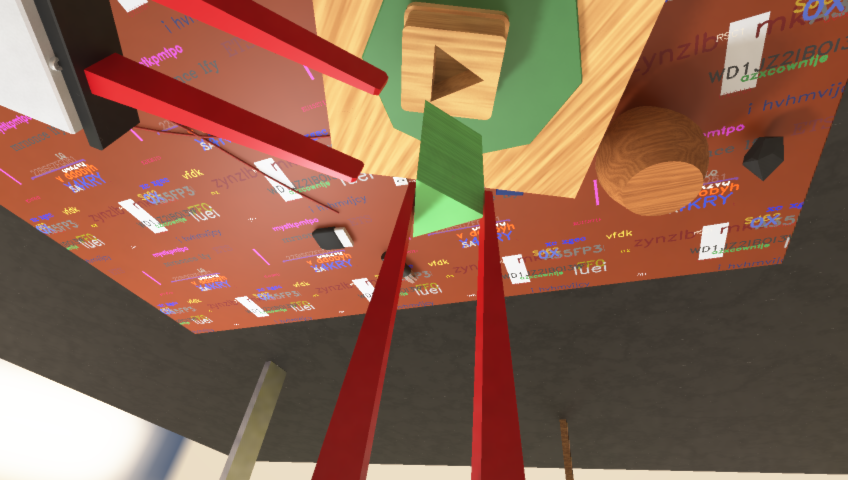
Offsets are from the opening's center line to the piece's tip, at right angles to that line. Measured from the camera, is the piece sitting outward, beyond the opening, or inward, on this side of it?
Outward

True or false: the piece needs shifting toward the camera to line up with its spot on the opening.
True

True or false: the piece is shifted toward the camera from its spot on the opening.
False

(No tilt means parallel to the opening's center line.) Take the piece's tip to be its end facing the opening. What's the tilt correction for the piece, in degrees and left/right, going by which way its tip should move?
3° right

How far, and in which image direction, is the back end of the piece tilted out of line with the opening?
3° to the right
